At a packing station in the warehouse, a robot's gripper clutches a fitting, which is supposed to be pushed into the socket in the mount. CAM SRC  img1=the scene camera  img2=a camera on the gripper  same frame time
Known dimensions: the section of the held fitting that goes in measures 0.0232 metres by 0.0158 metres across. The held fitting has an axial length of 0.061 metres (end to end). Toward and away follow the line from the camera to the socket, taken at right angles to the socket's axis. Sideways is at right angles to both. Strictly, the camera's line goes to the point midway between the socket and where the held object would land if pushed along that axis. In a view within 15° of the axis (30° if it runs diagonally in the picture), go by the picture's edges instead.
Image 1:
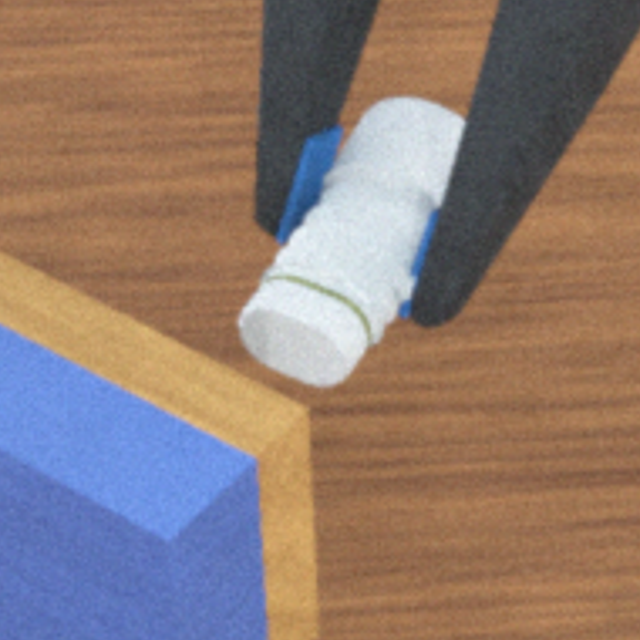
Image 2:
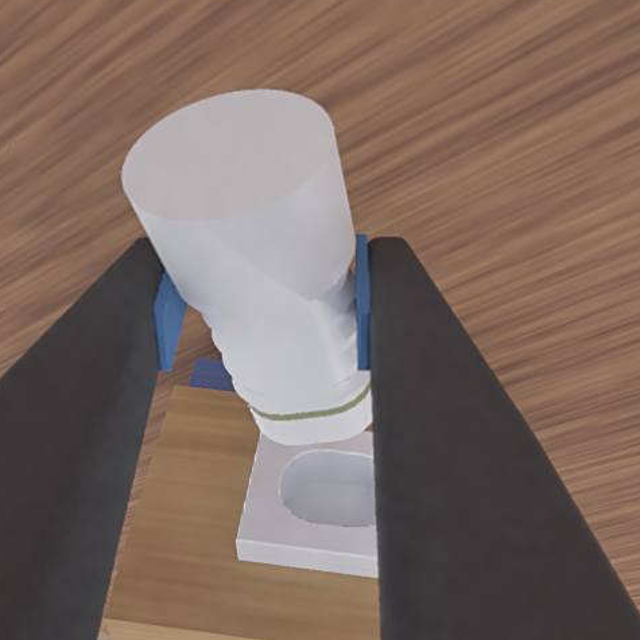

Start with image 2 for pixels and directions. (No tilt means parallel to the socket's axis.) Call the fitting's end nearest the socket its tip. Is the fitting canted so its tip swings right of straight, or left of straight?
Right
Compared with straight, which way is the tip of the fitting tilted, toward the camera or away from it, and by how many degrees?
Toward the camera, 2°
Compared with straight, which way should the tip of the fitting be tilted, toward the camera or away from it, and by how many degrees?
Away from the camera, 2°
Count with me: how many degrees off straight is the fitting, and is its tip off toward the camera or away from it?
2 degrees, toward the camera.
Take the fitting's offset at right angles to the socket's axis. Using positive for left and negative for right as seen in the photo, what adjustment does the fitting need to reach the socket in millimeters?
-3.6 mm
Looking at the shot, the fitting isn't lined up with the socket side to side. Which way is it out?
Left
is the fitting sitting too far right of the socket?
no
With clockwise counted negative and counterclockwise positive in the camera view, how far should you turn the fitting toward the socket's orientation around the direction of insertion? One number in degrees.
-8°
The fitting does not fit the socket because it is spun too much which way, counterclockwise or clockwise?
counterclockwise
